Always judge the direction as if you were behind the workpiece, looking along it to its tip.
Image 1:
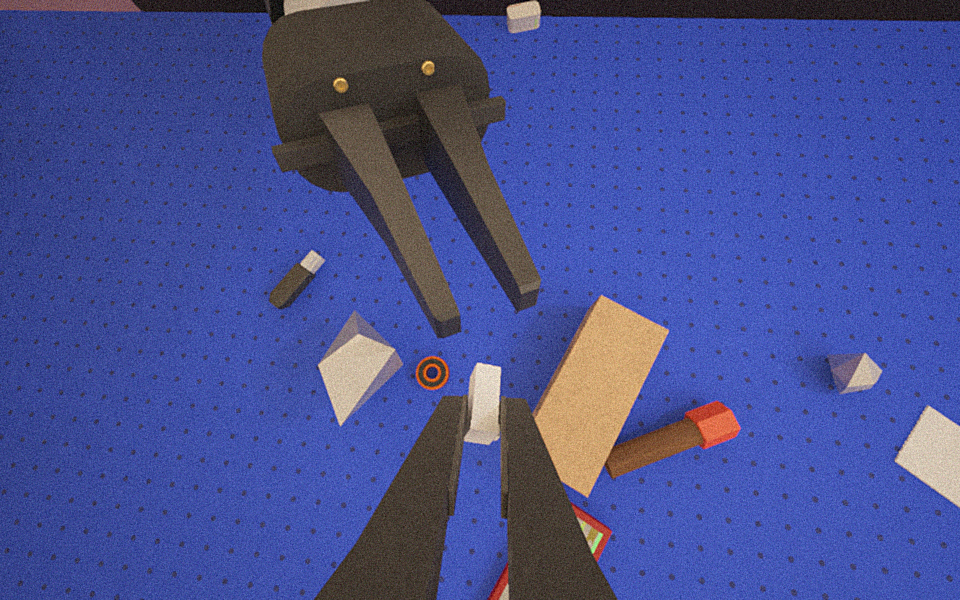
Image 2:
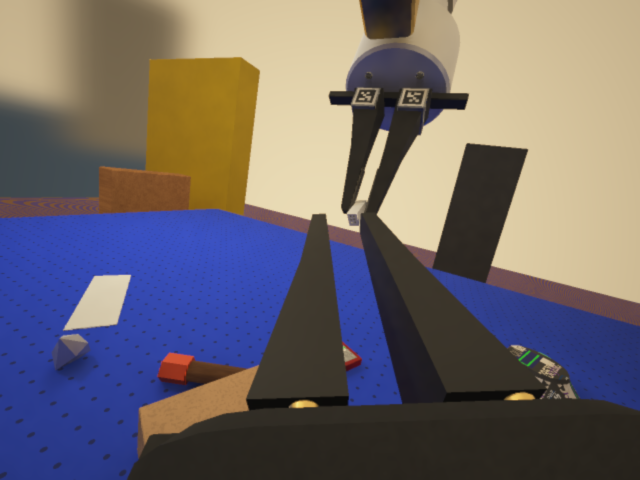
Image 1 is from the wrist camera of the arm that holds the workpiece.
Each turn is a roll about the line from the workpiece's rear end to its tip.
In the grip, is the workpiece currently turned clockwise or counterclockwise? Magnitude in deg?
14 degrees clockwise
